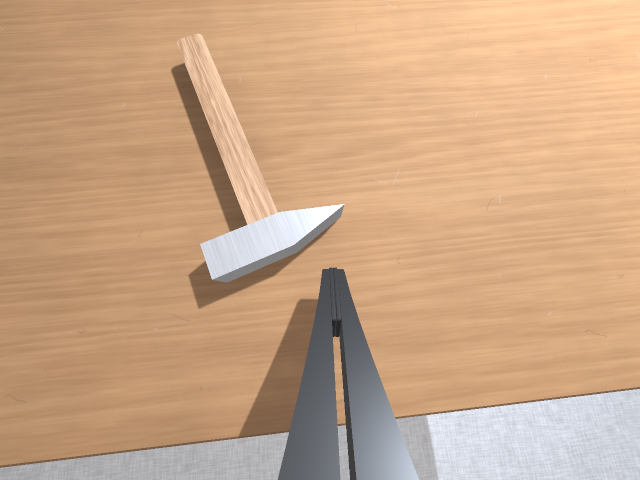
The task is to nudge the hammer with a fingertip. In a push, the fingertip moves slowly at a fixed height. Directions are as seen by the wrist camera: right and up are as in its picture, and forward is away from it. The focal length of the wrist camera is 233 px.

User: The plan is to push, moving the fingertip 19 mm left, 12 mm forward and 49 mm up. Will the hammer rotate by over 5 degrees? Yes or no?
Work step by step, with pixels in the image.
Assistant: The push goes from (332, 276) to (303, 200).
In the image, it goes mostly up.
The center of mass is at (262, 227). Projected to the push's height, it's at (260, 223).
The push's line passes right of the center of mass.
Pushing up, right of the center of mass, turns it counterclockwise.
Answer: Yes

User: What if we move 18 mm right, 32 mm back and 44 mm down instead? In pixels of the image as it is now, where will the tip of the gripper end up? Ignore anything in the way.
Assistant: (372, 377)

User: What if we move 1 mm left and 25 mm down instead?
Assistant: (330, 316)

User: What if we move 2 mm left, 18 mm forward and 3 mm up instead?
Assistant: (328, 268)

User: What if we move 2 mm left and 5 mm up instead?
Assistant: (329, 268)

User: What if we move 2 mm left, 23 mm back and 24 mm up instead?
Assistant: (330, 238)

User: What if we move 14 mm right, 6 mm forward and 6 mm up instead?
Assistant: (353, 266)
